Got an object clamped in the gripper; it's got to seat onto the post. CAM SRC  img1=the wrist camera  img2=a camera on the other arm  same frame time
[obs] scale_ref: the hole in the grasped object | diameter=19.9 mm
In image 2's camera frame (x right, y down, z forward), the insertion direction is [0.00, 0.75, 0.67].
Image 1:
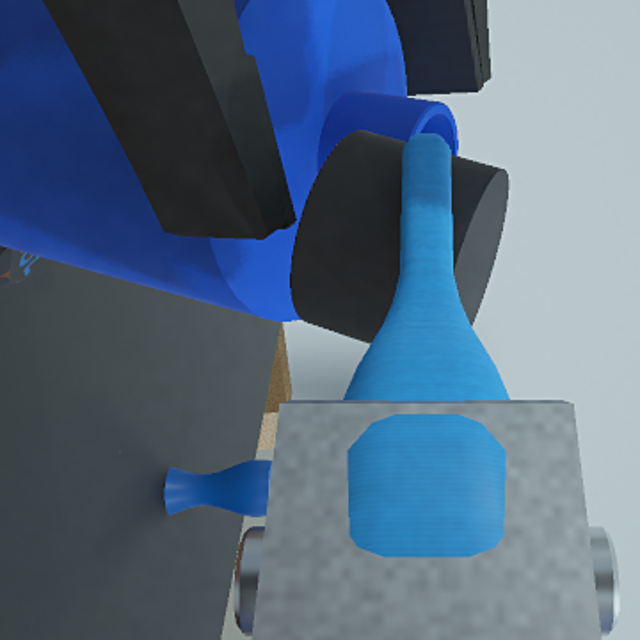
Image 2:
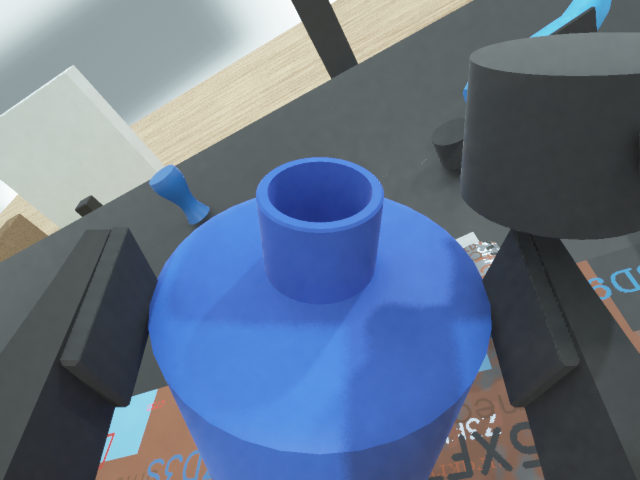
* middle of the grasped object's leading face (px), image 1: (336, 226)
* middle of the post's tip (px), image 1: (433, 164)
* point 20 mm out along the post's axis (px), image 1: (563, 187)
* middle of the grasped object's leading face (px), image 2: (552, 192)
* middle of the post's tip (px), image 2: (320, 189)
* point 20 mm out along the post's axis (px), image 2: (320, 39)
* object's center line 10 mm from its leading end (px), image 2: (568, 116)
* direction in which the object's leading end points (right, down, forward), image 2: [0.11, 0.84, 0.54]
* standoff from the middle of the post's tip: 2 mm
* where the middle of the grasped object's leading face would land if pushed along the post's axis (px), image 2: (546, 206)
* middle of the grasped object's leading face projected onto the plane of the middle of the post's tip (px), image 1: (319, 223)

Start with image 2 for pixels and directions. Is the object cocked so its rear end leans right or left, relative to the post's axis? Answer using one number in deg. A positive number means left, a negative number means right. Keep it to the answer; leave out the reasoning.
9

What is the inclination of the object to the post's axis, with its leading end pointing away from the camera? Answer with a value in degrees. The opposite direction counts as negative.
-7

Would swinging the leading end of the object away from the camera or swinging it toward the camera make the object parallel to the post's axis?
away
